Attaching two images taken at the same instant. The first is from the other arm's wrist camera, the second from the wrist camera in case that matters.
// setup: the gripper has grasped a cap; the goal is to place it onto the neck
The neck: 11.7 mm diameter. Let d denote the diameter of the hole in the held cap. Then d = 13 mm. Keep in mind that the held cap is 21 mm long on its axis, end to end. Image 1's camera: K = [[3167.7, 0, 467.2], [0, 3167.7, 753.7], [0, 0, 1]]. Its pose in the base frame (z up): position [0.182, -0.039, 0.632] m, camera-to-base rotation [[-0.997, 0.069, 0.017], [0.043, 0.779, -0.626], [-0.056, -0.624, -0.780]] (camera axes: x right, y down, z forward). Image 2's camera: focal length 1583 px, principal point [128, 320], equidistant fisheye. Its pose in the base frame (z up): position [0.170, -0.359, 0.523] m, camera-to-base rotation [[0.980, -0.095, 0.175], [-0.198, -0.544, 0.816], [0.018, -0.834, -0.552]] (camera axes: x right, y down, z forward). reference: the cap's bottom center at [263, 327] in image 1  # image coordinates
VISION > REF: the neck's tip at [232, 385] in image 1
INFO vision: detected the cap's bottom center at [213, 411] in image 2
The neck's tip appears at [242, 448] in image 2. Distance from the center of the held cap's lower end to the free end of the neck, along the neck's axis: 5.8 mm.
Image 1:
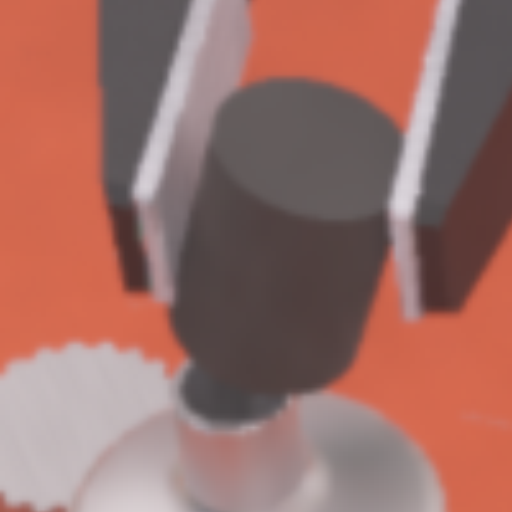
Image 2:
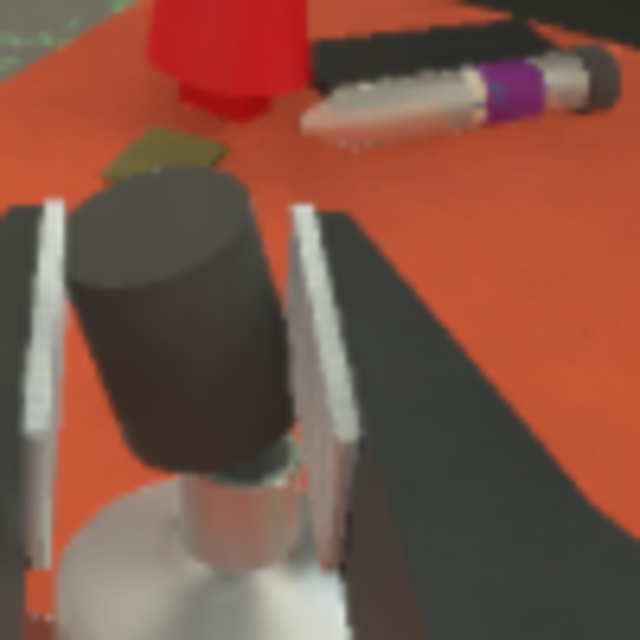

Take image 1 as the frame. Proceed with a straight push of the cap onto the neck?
No. Swing the cap's upper end 17° left and 3° away from the camera, pivoting on its bottom. Shift the cap 3.6 mm left and 0.8 mm towards the camera. Then guide it straight on.

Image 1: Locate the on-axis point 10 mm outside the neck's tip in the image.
[219, 304]

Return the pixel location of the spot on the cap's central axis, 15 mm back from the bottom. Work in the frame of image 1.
[298, 203]

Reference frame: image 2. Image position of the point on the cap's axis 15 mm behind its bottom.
[170, 283]

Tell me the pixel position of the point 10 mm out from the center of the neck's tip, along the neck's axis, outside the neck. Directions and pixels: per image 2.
[249, 363]

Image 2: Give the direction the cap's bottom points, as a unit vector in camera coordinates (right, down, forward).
[0.28, 0.77, 0.57]

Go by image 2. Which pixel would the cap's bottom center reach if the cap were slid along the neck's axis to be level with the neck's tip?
[210, 460]

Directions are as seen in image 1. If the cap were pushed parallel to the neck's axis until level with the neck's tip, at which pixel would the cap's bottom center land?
[270, 374]
